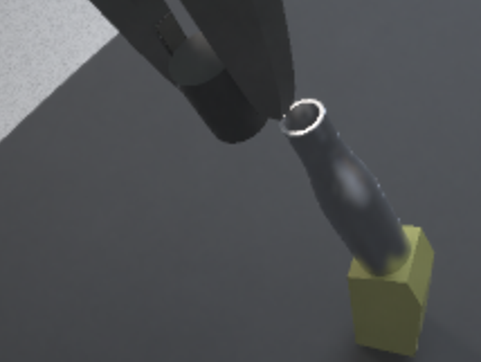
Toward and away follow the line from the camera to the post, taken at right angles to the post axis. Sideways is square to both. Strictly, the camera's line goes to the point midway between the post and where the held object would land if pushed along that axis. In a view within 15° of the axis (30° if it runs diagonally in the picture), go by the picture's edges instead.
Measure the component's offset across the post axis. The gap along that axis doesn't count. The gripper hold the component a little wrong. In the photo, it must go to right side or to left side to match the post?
Right side
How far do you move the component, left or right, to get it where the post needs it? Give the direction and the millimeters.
14 mm right
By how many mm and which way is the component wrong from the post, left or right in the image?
14 mm left
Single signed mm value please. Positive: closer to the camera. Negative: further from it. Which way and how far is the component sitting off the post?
-9
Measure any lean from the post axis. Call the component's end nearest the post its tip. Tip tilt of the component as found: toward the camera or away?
As found, the tip is tilted 9.2° away from the camera.
